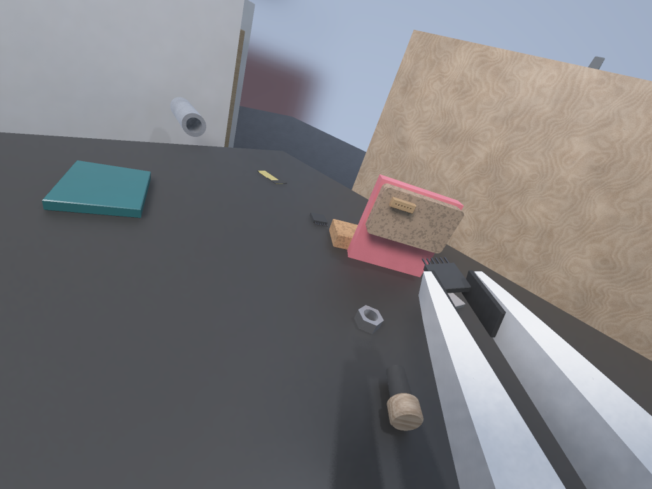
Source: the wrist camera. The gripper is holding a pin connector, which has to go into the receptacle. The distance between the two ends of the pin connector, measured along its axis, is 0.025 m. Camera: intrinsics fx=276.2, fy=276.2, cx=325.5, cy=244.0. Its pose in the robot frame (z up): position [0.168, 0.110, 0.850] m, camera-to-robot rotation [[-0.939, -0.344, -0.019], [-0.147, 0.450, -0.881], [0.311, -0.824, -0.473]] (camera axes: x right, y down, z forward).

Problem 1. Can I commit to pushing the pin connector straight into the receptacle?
Not yet. Tilt the pin connector's rear end 6° left and 7° up in the image, pivoting on its tip. Twist it 18° clockwise, as seen from its rear end. Shift the pin connector 1 mm right and 1 mm up in the image. Then guide it straight in.
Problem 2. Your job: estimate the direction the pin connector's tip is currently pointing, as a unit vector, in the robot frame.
[0.29, -0.95, 0.09]
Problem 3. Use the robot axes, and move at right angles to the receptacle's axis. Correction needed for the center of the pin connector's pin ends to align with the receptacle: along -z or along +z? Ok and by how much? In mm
+z, 1 mm
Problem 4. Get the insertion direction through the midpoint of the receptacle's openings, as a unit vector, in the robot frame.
[0.15, -0.99, 0.00]
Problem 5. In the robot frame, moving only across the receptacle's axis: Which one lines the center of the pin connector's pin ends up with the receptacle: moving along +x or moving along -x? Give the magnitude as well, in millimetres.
-x, 1 mm
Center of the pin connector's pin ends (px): (433, 258)
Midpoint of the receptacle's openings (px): (403, 206)
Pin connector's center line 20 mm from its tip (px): (450, 283)
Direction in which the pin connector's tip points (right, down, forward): [-0.10, -0.60, 0.79]
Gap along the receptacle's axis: 74 mm
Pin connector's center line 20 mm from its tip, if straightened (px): (447, 280)
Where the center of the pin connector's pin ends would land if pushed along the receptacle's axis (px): (401, 207)
